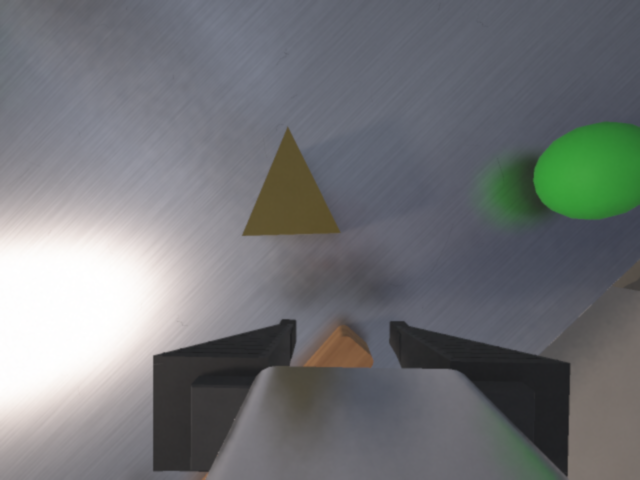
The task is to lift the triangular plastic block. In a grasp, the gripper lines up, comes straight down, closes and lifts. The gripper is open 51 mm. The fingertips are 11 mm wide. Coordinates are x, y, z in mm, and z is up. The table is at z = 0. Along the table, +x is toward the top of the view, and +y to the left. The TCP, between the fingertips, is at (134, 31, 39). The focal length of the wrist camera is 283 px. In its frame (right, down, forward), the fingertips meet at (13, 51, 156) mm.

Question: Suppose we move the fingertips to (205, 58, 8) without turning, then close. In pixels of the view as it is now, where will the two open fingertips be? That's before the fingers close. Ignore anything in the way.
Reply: (260, 209) and (337, 209)

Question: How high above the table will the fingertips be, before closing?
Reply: 8 mm

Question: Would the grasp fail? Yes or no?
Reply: No
